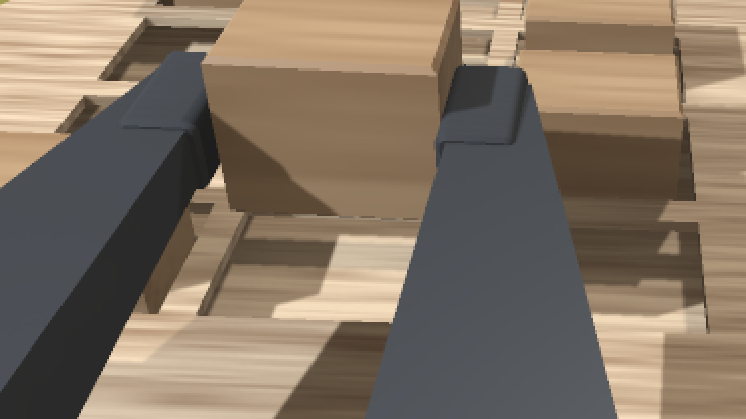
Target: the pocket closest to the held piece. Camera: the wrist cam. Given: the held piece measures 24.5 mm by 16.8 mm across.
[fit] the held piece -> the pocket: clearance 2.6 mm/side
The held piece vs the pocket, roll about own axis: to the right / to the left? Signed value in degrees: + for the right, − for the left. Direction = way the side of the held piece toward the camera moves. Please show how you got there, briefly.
Across its lower end, its midline runs from (258, 170) to (450, 179)
Matched to the pocket, that would run from (257, 171) to (450, 179)
So it's rolled about 1° to the left
Final answer: -1
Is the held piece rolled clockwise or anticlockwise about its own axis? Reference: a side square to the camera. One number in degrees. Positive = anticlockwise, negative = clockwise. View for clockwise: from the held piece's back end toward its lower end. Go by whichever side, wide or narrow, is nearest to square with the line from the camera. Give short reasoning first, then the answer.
Across its lower end, its midline runs from (258, 170) to (450, 179)
Square to the camera, that would run from (253, 187) to (450, 163)
So it's rolled about 16° clockwise
Final answer: -16
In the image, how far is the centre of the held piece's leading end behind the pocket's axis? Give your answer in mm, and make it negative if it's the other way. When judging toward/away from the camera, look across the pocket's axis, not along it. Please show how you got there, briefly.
Lower end at (354, 175), pocket at (334, 260)
Gap along the axis ≈ 17.8 mm
Pushed straight in, it lands at (366, 284)
Its miss has a component of 28.6 px toward the viewer
Scale that way ≈ 5.08 px/mm
Offset = 28.6 / 5.08 = 5.6 mm
Final answer: -5.6
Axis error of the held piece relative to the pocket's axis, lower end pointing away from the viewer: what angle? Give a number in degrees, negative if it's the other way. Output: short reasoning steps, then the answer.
If it were straight, the held piece would be seen about 53° from end-on
It's seen about 53° from end-on
Its back end leans 53 - 53 = 0°
Final answer: 0
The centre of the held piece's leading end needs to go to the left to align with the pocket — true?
Yes
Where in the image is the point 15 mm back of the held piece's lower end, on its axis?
(342, 69)
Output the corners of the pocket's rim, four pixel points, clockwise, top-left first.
(247, 204), (456, 212), (434, 324), (194, 315)
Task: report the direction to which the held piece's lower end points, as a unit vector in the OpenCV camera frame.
[-0.04, 0.84, 0.55]
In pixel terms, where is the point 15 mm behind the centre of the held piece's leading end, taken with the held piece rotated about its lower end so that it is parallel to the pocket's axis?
(342, 69)
